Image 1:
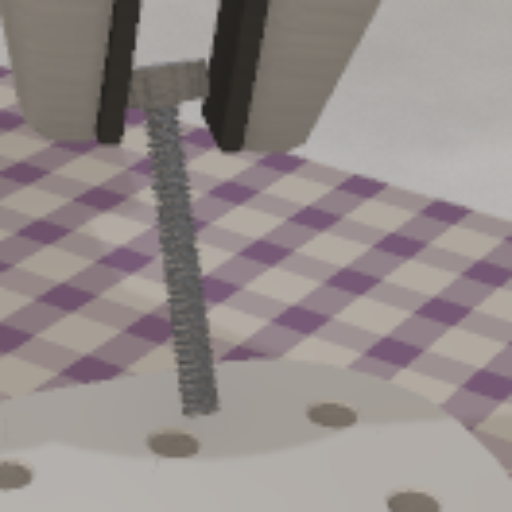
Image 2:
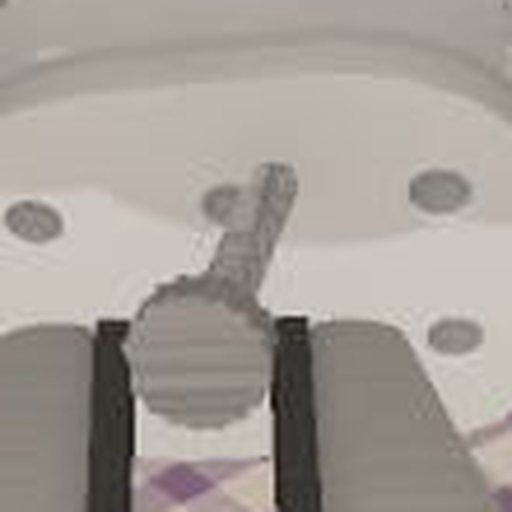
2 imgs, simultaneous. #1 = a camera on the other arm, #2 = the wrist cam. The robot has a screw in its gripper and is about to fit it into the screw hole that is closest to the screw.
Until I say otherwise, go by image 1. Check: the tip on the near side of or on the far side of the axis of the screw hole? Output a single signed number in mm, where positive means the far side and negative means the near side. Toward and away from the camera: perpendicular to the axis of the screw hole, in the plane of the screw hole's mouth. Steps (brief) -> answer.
Image 1: tip at (201, 411), screw hole at (174, 442)
Image 2: tip at (274, 183), screw hole at (231, 210)
Let g be the gap along the axis, d the offset away from image 1's camera, and s the offset to the right in image 1
s ≈ 2.5 mm
In image 1 it looks 3.1 mm out along the axis: 0.85 g + 0.52 d = 3.1
In image 2 it looks -2.6 mm out along the axis: 0.67 g - 0.73 d + 0.12 s = -2.6
Solving: g = 0.8 mm, d = 4.7 mm
So: 4.7

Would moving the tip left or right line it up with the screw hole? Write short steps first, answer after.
Tip at (201, 411), screw hole at (174, 442)
Gap along the axis ≈ 0.8 mm
Pushed straight in, it lands at (200, 418)
Its miss has a component of 24.9 px right
Scale that way ≈ 10.14 px/mm
Offset = 24.9 / 10.14 = 2.5 mm
So: Left

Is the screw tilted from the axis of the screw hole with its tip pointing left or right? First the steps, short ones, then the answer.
Tip at (201, 411)
30 mm back along its center line: (159, 97)
If it were straight, that would be at (217, 119)
The difference has a component of 59.6 px left
At about 10.92 px/mm, that's 59.6 / 10.92 = 5.5 mm
Its tail end leans asin(5.5 / 30) = 11° that way, so its tip points right
So: Right

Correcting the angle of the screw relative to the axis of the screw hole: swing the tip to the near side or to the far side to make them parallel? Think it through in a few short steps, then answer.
If it were straight, the screw would be seen about 60° from end-on
It's seen about 78° from end-on
Its tail end leans 78 - 60 = 18° to the far side, so its tip points to the near side
So: Far side
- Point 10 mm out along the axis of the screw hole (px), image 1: (178, 350)
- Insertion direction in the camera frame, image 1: [-0.05, 0.77, 0.63]
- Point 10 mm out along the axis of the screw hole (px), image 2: (221, 295)
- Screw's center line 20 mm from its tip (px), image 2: (232, 282)
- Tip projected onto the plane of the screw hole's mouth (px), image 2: (275, 177)
